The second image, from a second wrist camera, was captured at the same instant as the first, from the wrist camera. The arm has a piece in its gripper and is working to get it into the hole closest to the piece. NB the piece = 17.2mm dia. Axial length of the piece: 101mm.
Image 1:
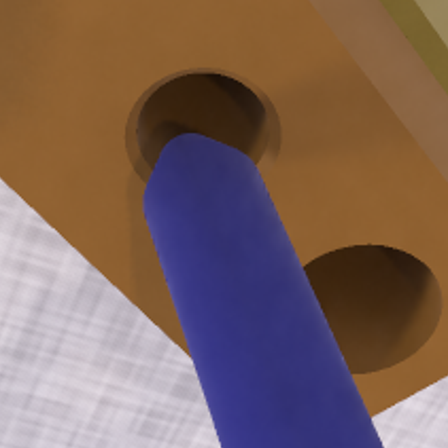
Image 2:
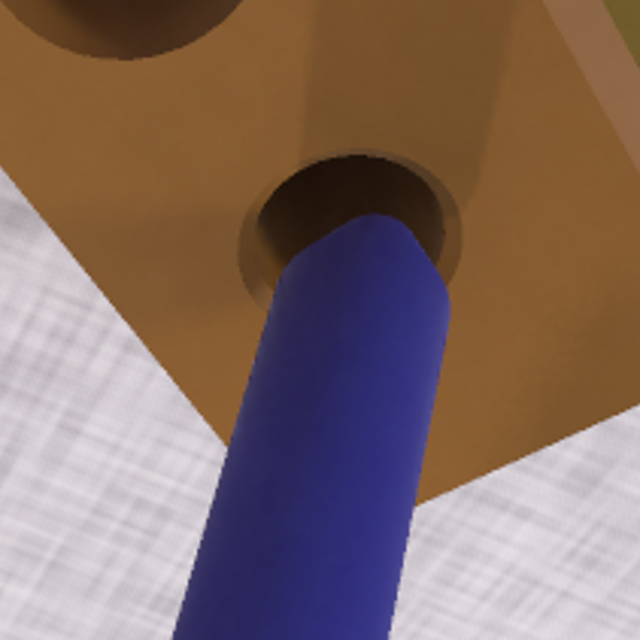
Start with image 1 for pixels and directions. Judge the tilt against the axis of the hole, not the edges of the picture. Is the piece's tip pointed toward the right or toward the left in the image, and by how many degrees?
Toward the left, 11°

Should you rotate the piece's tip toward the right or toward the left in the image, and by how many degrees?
Toward the right, 11°

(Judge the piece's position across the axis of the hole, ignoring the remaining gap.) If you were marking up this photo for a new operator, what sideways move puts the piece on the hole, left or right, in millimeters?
Right, 2.3 mm

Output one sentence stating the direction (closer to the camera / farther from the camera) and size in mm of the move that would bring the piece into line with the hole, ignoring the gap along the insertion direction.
Move it 1.5 mm closer to the camera.

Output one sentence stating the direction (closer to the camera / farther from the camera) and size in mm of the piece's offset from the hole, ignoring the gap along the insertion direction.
The piece is 1.5 mm farther from the camera.
